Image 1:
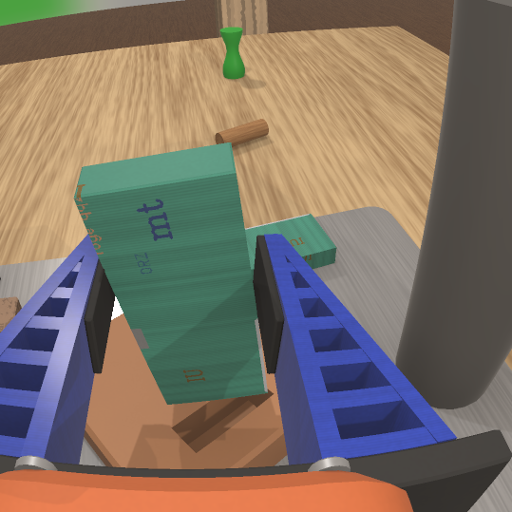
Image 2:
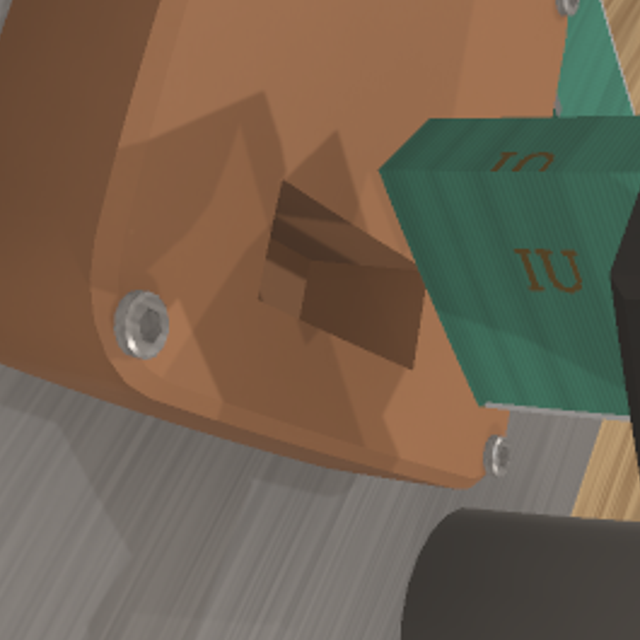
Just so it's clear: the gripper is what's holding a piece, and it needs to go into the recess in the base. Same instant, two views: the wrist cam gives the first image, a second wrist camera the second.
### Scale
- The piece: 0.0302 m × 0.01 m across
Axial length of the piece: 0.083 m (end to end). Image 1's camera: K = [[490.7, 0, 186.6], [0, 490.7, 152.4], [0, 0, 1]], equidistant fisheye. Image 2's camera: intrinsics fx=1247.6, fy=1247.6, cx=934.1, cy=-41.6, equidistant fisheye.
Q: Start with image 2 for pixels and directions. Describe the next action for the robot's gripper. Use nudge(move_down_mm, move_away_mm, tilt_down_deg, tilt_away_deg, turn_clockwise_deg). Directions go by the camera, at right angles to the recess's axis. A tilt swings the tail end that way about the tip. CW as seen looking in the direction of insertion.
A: nudge(2.8, -0.8, 1, 8, -38)
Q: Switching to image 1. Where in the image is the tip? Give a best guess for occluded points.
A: (216, 386)
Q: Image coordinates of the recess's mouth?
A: (223, 411)
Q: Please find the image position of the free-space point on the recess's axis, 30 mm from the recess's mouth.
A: (219, 356)
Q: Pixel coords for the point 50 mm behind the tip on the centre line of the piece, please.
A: (185, 282)
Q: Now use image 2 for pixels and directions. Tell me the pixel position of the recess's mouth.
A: (352, 284)
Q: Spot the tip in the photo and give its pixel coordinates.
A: (449, 267)
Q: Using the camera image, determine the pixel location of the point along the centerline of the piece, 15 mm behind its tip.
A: (571, 273)
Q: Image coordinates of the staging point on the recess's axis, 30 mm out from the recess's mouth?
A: (606, 305)
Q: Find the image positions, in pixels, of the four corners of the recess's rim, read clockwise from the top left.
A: (282, 178), (428, 271), (413, 370), (257, 299)
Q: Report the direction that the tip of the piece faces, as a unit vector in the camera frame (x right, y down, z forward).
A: [-0.97, 0.07, 0.23]
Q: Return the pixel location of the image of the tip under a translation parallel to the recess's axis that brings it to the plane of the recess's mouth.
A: (357, 259)
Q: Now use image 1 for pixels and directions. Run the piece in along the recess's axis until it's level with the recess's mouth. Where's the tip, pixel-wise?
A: (218, 405)
